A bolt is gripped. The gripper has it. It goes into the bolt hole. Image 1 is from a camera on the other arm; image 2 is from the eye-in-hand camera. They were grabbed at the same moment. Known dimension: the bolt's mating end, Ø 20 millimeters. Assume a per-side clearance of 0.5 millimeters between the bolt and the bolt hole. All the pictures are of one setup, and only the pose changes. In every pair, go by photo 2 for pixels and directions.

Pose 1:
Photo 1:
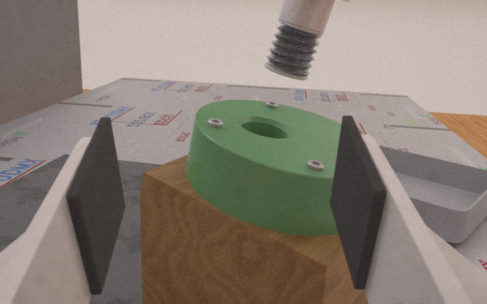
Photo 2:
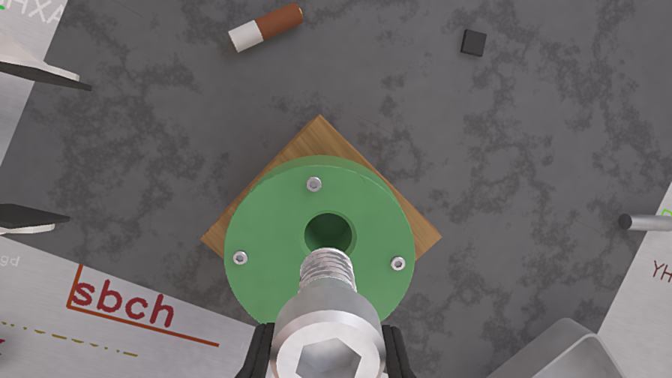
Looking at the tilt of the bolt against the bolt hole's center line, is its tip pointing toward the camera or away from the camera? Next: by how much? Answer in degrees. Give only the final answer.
4.8 degrees toward

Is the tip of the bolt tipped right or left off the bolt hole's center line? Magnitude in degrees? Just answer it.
1.7 degrees left

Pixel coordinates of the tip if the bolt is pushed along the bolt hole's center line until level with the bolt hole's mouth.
(328, 243)

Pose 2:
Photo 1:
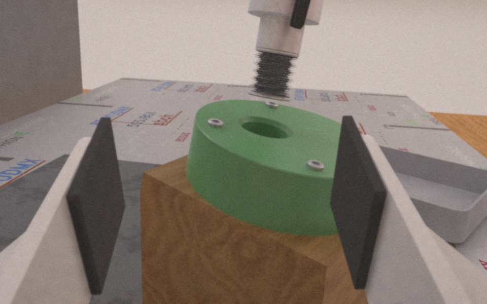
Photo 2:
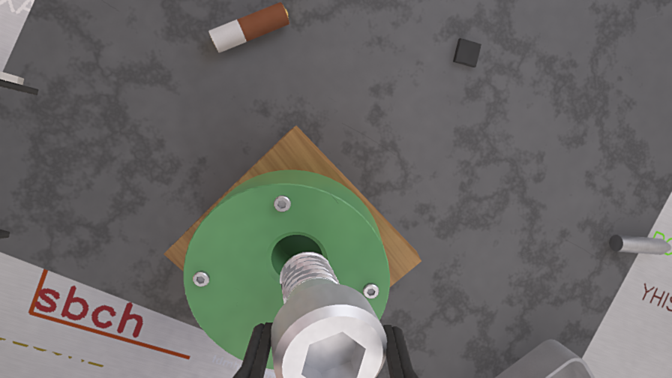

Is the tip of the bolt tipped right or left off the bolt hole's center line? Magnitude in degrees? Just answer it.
12.9 degrees left

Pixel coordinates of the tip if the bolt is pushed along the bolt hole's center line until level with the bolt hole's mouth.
(308, 261)

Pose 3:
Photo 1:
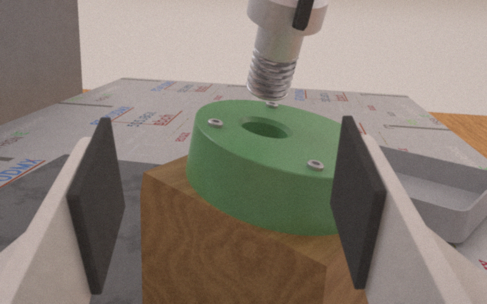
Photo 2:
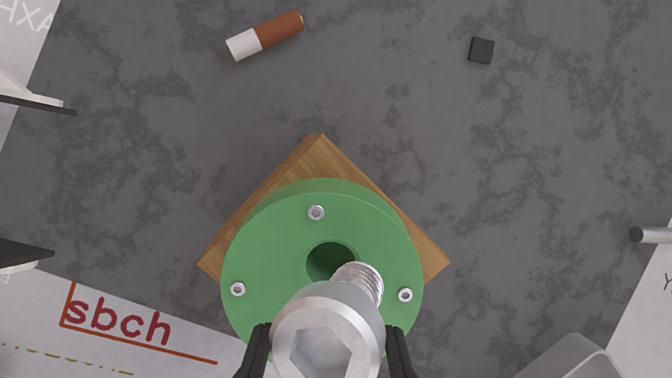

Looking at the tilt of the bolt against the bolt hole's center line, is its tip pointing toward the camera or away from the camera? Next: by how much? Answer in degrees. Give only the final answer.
6.5 degrees away

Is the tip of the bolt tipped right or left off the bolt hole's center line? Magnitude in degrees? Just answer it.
15.4 degrees right

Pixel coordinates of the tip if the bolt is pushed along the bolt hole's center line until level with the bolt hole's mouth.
(356, 268)
